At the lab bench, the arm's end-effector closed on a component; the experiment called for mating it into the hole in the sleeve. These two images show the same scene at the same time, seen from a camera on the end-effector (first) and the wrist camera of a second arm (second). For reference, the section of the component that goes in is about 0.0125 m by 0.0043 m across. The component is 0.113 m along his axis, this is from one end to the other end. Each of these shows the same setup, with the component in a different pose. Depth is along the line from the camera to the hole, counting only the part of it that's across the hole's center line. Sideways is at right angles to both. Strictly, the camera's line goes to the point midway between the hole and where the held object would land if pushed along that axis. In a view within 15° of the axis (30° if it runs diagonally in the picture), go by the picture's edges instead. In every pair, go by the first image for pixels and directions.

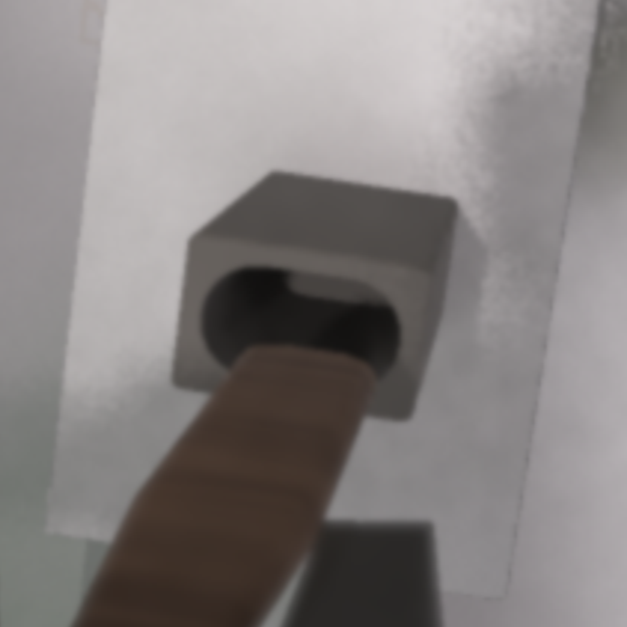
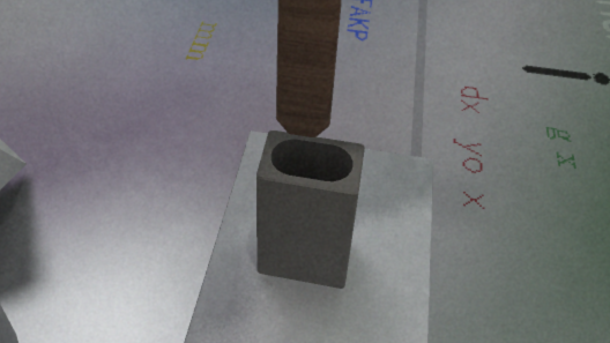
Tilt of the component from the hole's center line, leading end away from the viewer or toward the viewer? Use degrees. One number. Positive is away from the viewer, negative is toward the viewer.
0

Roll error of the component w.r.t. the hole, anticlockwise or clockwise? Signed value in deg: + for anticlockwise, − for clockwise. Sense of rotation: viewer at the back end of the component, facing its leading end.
0

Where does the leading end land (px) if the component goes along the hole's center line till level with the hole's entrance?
[327, 339]

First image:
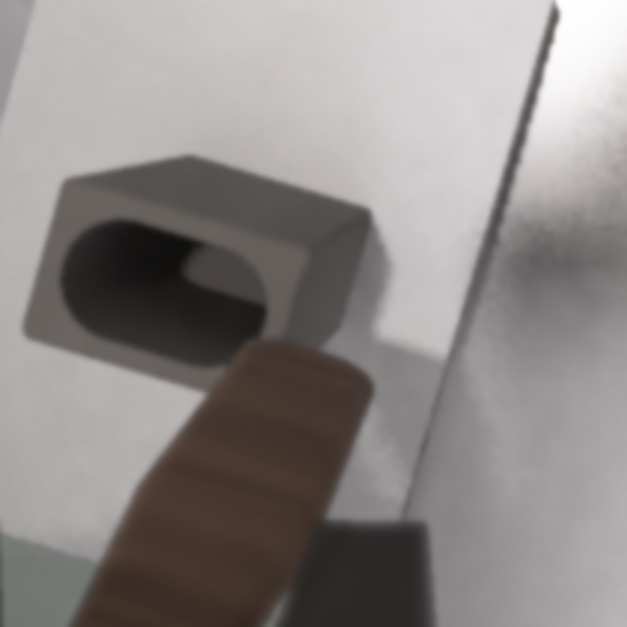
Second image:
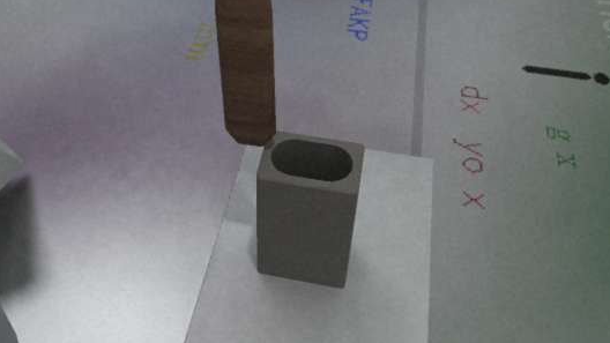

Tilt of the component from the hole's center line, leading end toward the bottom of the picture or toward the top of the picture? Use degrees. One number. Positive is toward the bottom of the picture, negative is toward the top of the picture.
-5

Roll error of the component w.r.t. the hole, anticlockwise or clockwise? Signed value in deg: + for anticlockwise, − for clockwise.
-2

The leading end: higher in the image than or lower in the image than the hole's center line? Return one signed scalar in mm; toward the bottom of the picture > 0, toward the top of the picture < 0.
+6.2

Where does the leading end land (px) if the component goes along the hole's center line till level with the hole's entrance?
[315, 361]

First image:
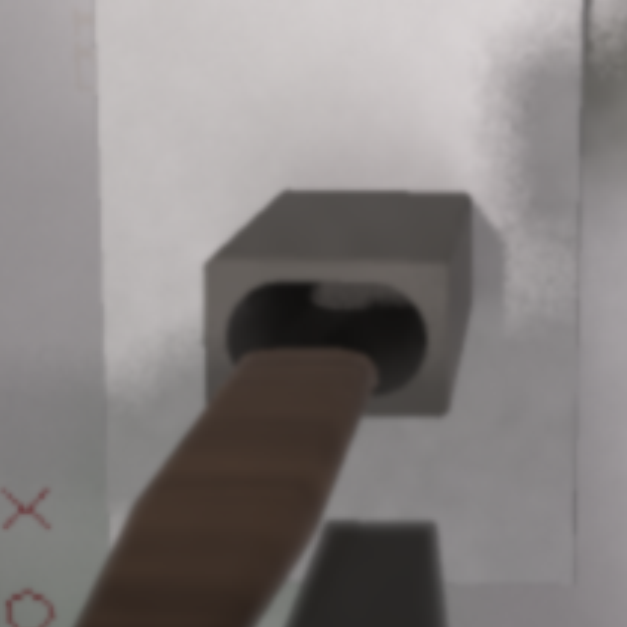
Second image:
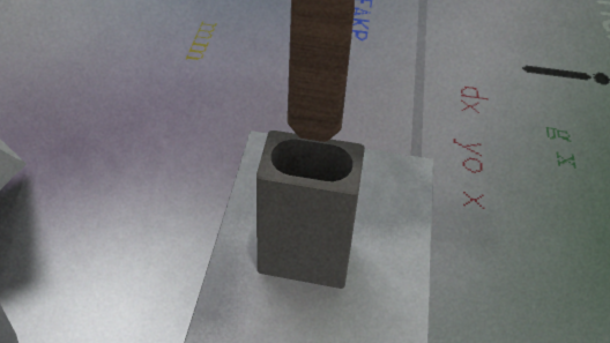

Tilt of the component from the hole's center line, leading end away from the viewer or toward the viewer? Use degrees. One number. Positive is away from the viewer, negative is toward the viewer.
0

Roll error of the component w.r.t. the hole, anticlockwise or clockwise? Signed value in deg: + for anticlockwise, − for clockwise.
0

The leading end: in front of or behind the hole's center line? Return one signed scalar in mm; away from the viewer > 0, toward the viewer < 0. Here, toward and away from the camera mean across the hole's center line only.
0.0

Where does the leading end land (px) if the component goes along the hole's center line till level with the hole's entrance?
[326, 339]

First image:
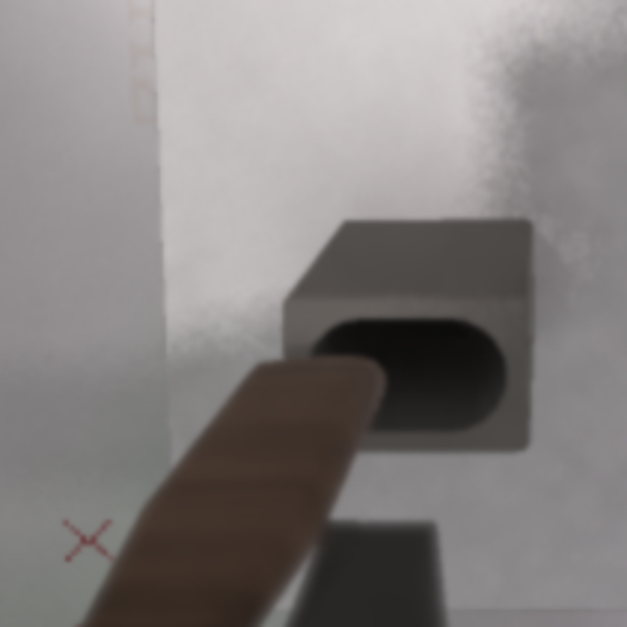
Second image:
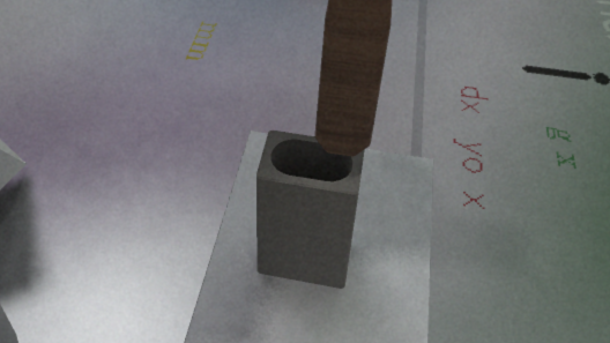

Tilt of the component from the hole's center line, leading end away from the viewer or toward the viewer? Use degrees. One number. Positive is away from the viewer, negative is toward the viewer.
+1

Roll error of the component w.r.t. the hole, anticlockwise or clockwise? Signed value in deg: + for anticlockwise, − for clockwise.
+2

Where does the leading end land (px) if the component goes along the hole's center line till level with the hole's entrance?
[335, 347]
